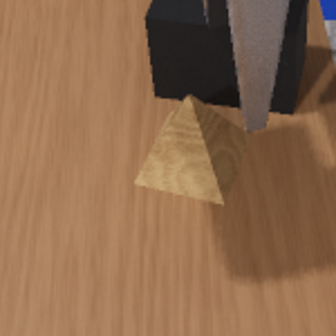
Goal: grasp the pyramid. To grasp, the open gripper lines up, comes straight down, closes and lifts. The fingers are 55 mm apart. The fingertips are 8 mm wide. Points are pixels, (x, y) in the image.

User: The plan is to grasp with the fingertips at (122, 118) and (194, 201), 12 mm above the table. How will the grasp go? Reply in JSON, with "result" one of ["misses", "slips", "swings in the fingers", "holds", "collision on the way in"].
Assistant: {"result": "slips"}
